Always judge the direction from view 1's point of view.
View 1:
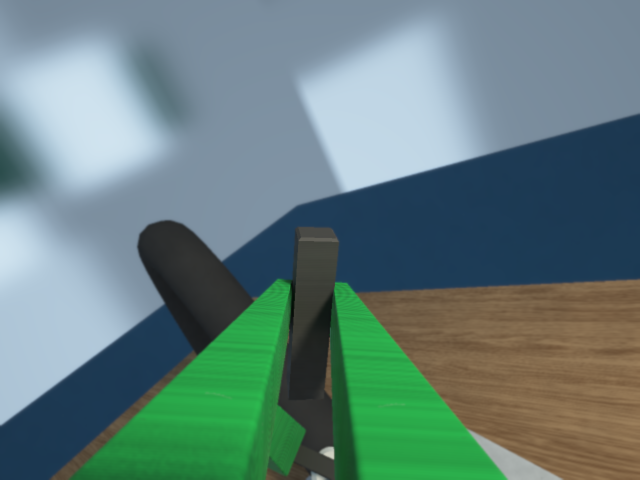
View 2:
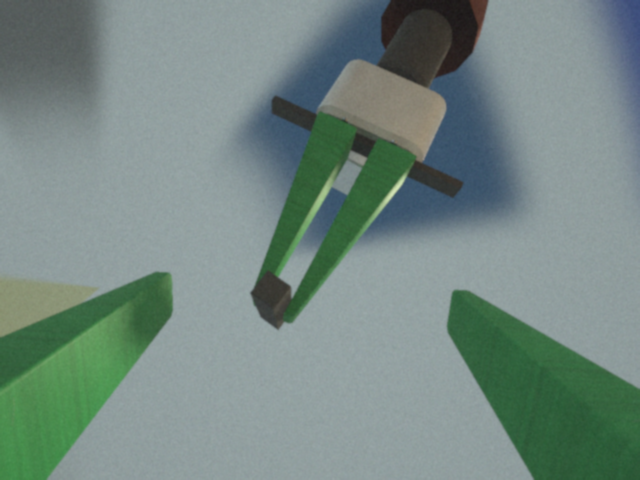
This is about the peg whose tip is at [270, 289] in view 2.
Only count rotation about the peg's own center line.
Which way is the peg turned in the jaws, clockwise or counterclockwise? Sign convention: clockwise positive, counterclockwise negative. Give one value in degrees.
-8
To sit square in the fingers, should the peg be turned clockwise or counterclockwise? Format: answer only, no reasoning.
Clockwise
